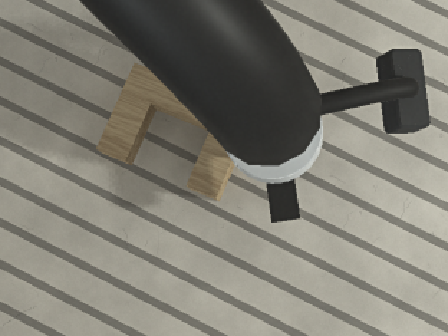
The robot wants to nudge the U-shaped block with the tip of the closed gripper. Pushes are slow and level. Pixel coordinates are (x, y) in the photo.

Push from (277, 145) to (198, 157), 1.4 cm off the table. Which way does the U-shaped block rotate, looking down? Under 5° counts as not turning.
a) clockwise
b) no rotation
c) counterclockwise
a
